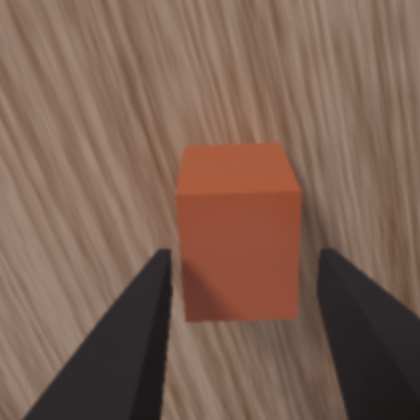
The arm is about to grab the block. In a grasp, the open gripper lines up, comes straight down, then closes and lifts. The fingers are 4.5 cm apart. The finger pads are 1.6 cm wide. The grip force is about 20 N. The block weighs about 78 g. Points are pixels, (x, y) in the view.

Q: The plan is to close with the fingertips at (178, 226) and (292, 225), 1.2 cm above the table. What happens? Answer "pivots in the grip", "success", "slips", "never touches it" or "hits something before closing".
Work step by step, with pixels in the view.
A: Way in: clear.
The fingers overlap it by 3.7 cm from their tips.
Width at the pads: 3.8 cm
Once gripped, the pads press on it head-on.
Weight: about 78 g
Center of mass: (236, 225), 0.6 cm horizontally from the middle of where it's gripped
The pads can hold that.
Answer: success
